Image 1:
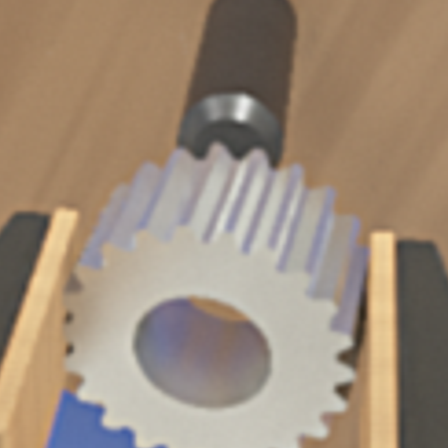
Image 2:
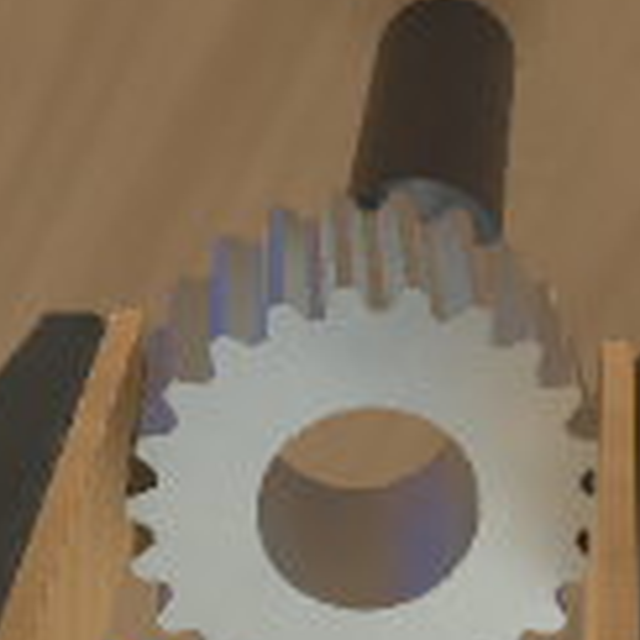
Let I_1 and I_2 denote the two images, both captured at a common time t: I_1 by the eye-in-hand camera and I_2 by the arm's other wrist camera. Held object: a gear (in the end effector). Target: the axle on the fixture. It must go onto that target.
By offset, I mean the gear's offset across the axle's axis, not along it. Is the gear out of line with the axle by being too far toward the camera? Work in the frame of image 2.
Yes
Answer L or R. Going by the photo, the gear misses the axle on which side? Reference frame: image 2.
L
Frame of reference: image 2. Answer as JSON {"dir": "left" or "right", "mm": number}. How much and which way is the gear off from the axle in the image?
{"dir": "left", "mm": 2.5}
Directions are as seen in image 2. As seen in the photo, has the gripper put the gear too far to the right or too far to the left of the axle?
It has put it too far to the left.
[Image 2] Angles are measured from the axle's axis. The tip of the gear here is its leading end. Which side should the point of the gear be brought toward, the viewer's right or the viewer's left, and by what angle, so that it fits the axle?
The viewer's right, 7°
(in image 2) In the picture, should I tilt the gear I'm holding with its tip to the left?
No
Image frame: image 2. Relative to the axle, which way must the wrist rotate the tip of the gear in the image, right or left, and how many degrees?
Right, 7 degrees
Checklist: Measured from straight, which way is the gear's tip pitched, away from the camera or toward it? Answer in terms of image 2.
The tip is pitched 5° away from the camera.
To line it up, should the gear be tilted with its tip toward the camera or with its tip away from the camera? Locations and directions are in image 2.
Tilt it 5° with its tip toward the camera.
